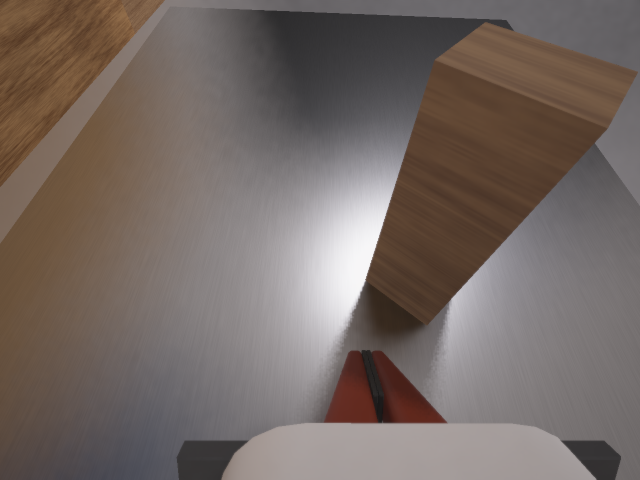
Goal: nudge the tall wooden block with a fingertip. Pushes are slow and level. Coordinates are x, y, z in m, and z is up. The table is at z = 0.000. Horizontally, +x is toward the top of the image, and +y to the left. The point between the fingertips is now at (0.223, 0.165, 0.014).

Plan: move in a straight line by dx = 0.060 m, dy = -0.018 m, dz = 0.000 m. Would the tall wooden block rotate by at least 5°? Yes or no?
Yes
